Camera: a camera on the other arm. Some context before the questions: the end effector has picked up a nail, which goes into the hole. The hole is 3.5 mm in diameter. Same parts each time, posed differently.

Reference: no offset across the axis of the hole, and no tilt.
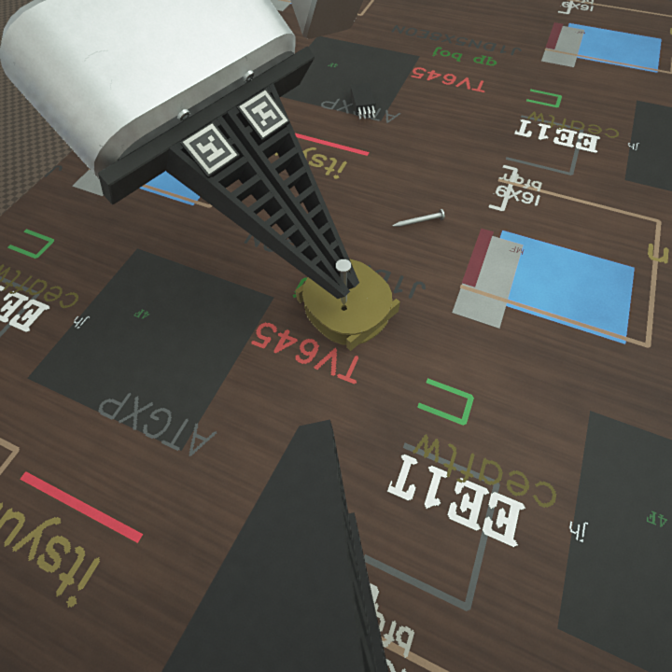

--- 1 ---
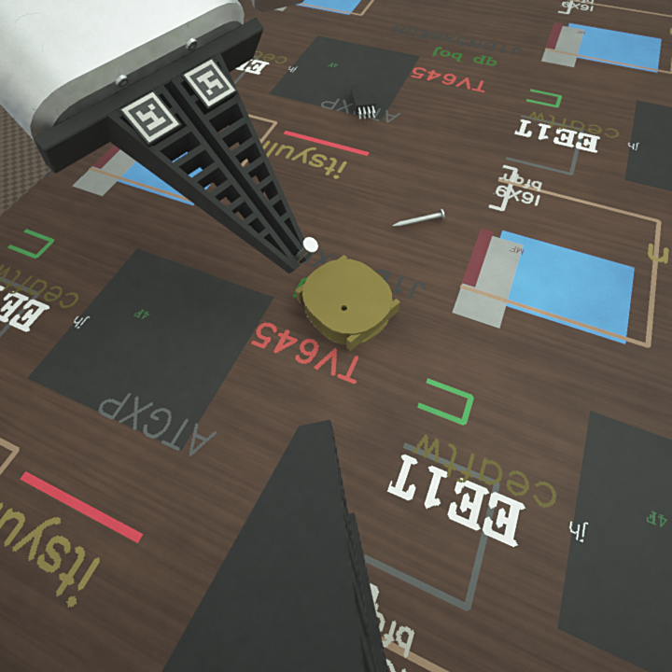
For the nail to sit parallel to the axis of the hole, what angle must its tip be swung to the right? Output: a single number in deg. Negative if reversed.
27
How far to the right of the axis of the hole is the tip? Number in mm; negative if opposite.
-28.7
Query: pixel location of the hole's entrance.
[344, 307]
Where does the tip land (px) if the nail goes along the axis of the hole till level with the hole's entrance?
[288, 287]

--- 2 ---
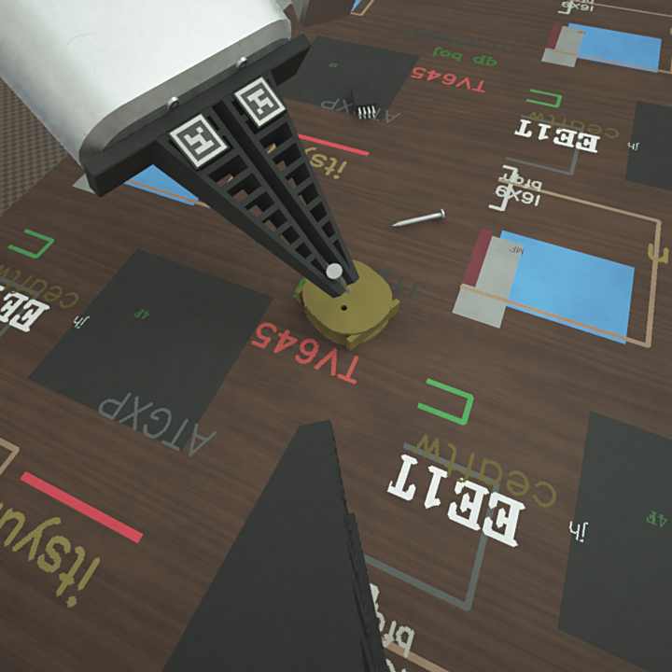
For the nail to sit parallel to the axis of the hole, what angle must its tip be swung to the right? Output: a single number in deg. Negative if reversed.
-12
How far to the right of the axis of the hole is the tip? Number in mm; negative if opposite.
2.8
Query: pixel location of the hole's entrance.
[344, 307]
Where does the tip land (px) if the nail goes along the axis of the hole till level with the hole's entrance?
[349, 304]

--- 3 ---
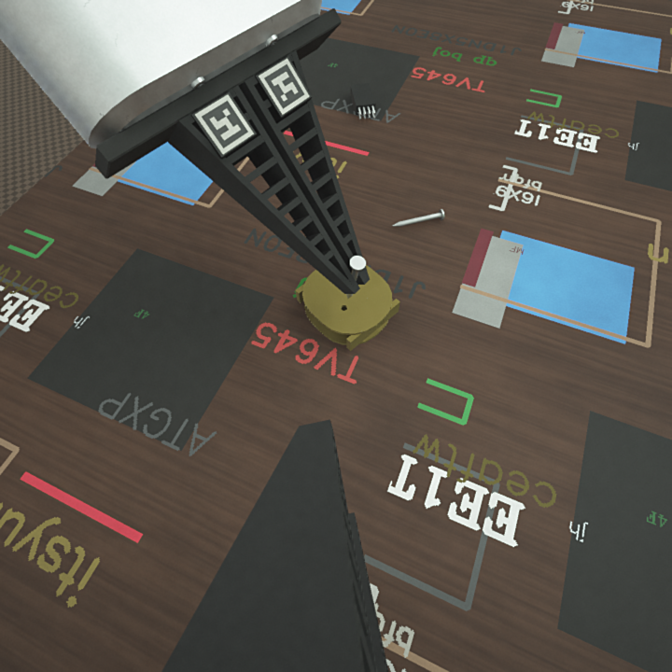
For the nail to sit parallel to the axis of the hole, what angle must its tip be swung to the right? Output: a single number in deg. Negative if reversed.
7
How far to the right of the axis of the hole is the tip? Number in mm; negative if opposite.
2.2
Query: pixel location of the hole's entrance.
[344, 307]
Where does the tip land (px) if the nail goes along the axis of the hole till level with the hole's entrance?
[348, 310]

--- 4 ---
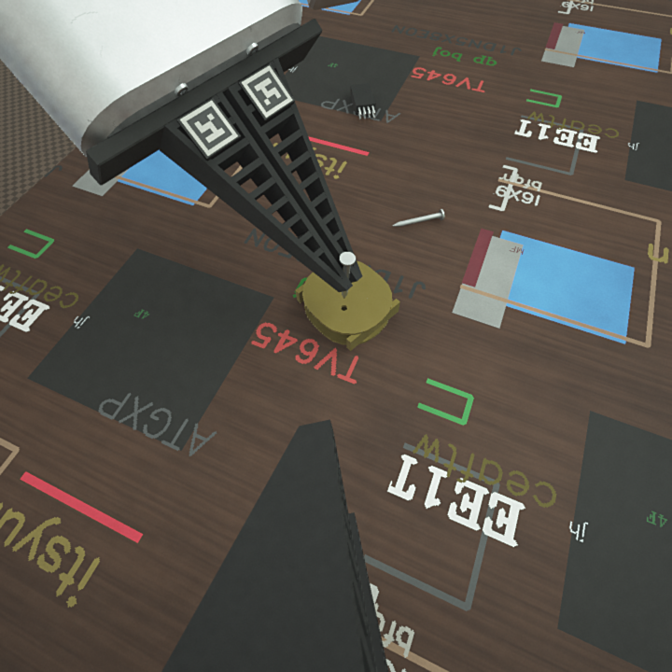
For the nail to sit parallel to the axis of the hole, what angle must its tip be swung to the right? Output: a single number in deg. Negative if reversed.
3
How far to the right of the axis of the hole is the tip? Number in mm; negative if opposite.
0.1
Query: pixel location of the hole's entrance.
[344, 307]
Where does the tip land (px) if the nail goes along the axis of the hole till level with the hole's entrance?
[344, 310]
